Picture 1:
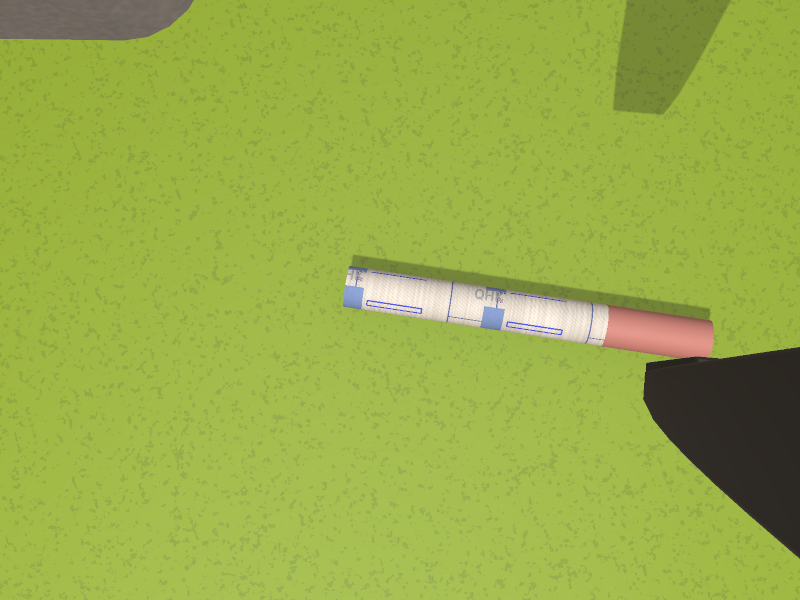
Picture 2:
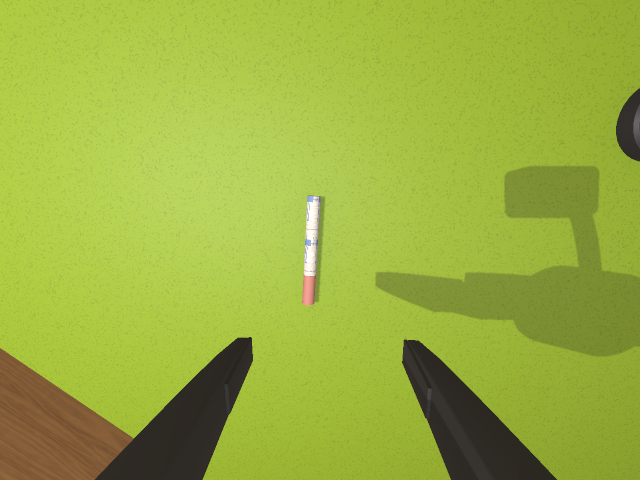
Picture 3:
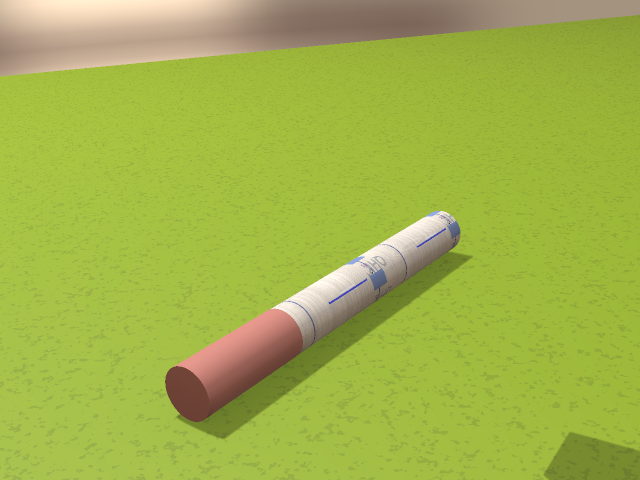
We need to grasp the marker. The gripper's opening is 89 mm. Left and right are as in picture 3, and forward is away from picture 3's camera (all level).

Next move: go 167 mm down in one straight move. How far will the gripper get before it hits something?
All the way
